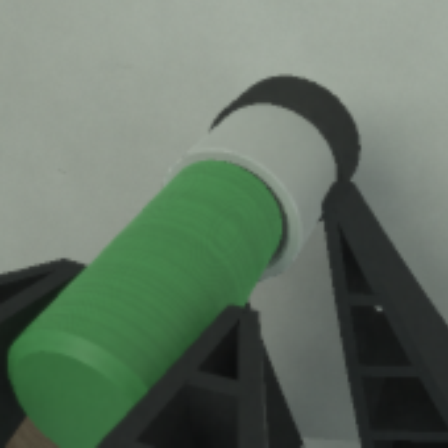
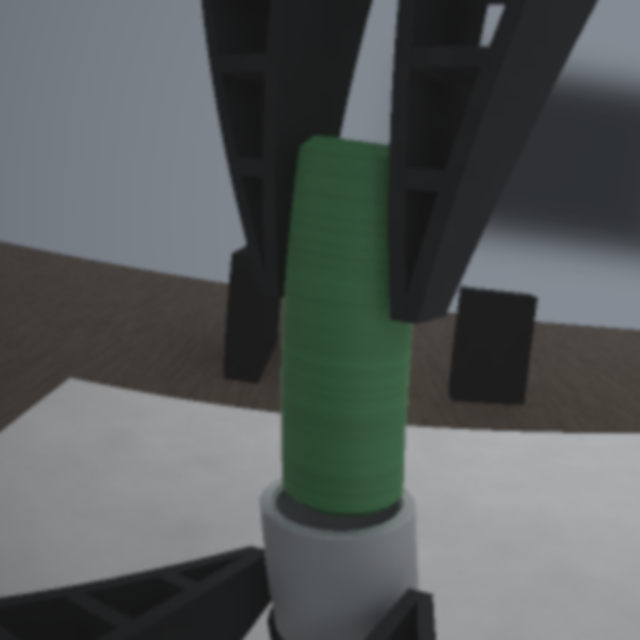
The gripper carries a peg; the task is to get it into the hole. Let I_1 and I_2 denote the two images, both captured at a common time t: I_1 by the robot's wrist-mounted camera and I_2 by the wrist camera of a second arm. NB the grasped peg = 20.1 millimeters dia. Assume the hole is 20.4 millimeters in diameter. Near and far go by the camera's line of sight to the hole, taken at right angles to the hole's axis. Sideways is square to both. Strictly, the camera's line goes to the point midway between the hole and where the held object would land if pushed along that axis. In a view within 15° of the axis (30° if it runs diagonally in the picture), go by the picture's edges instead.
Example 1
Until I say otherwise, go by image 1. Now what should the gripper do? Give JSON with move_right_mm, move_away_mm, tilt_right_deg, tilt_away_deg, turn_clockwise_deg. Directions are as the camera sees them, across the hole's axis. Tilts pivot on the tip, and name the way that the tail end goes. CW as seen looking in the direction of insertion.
{"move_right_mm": 1.1, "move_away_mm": 1.4, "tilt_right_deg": -2, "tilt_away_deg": 2, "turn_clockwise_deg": 0}
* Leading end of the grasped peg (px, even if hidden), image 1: [226, 210]
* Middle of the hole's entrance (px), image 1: [228, 218]
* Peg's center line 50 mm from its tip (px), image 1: [96, 387]
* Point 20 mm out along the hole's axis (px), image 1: [181, 275]
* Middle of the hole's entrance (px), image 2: [337, 499]
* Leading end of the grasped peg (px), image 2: [343, 492]
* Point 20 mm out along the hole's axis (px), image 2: [333, 379]
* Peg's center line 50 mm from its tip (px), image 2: [362, 177]
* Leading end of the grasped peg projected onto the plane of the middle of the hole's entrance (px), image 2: [343, 495]
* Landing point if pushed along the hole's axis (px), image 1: [227, 209]
